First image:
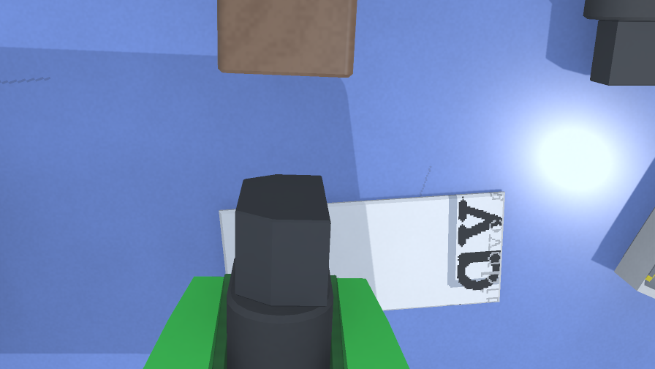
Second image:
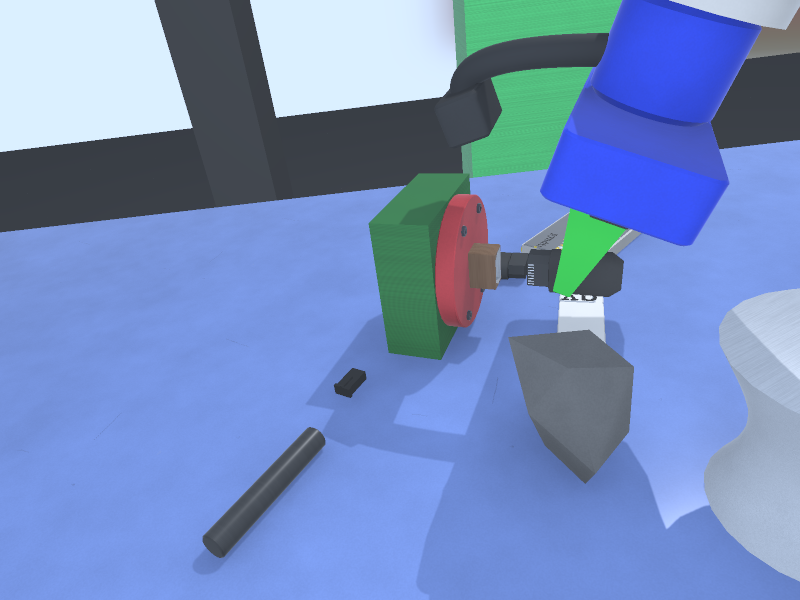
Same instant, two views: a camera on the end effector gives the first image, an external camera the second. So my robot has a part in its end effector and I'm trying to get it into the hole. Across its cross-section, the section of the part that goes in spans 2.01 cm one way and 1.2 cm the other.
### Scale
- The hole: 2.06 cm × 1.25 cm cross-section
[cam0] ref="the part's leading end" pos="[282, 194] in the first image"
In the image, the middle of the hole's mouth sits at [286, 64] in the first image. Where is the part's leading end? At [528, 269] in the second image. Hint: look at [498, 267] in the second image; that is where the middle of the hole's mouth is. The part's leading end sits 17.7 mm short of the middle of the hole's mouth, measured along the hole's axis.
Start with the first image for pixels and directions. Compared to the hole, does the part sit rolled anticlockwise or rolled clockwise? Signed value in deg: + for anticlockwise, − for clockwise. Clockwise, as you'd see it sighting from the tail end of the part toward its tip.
0.0

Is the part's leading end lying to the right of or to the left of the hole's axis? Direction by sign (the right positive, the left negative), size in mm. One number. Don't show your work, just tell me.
0.0

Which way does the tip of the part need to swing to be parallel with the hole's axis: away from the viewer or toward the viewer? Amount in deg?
0.0°
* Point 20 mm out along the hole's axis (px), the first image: [282, 209]
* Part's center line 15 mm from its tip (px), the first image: [280, 291]
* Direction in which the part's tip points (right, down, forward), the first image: [0.05, -0.95, -0.30]
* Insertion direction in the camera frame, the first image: [0.05, -0.95, -0.30]
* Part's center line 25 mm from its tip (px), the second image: [573, 272]
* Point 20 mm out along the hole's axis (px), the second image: [532, 269]
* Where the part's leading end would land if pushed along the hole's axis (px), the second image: [498, 267]
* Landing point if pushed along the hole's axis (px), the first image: [286, 64]
